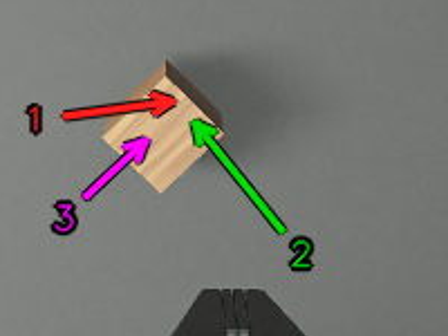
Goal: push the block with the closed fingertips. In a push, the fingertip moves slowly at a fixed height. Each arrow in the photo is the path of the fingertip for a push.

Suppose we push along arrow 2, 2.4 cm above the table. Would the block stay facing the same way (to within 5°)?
No.
